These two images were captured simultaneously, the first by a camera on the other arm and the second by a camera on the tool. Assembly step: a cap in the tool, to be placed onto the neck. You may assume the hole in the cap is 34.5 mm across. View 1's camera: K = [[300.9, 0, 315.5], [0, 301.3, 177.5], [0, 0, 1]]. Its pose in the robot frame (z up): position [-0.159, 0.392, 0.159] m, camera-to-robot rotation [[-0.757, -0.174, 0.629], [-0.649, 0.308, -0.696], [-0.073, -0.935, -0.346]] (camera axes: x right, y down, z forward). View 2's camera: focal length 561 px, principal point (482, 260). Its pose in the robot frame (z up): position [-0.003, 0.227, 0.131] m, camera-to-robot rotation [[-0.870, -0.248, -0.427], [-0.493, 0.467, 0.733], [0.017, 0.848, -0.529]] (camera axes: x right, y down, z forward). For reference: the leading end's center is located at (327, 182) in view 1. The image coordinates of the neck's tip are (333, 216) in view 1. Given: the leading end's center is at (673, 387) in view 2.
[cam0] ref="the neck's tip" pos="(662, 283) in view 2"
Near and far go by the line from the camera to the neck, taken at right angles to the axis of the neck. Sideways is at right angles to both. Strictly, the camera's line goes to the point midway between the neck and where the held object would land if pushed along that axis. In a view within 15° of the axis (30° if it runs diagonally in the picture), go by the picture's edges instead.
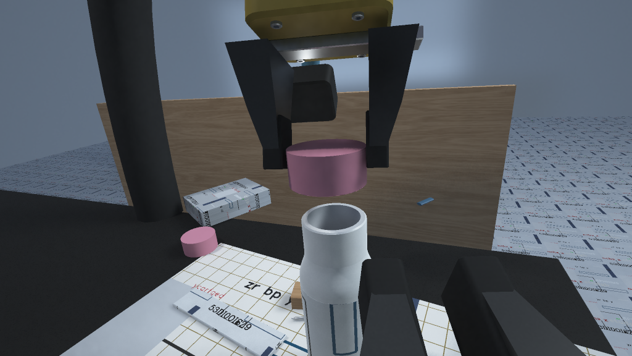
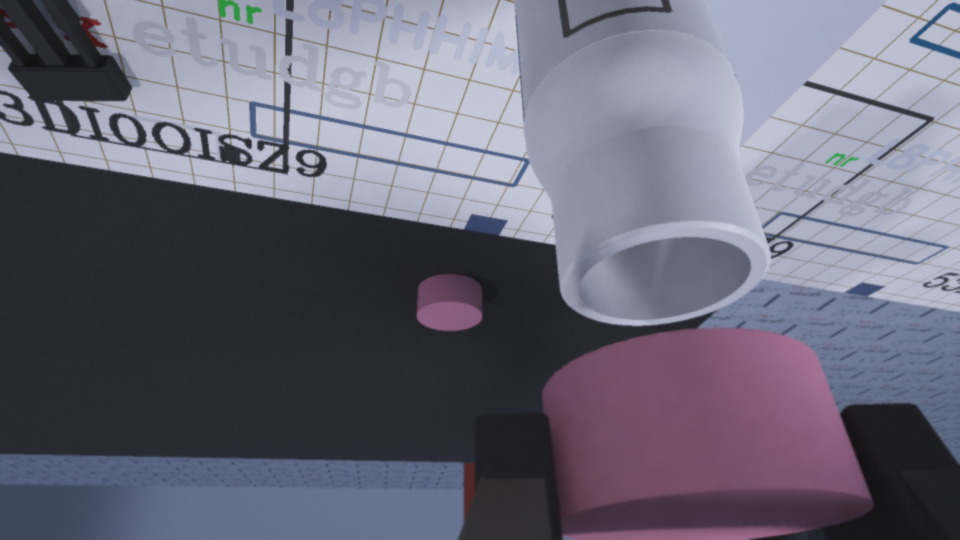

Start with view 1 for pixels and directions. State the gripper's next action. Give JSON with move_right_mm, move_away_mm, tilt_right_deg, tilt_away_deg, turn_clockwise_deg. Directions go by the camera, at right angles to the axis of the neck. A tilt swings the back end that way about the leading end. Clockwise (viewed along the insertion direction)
{"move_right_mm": 1.9, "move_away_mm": -1.6, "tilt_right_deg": 0, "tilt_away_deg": -2, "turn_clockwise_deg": 0}
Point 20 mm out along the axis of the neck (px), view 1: (331, 180)
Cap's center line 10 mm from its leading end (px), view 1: (326, 163)
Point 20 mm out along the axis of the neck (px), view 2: (687, 400)
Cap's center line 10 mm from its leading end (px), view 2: (687, 455)
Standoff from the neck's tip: 18.4 mm
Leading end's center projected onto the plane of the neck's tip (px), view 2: (651, 280)
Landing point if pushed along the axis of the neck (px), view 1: (329, 215)
